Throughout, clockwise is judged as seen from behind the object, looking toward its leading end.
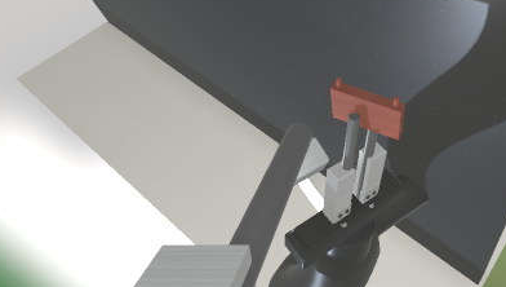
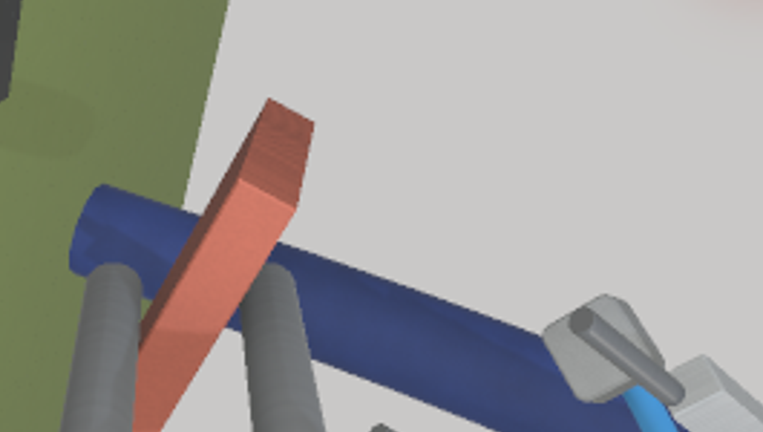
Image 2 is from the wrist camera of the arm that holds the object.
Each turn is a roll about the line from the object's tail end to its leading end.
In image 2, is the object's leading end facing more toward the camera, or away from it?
away
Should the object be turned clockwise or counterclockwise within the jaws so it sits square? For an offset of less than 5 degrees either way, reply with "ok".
counterclockwise
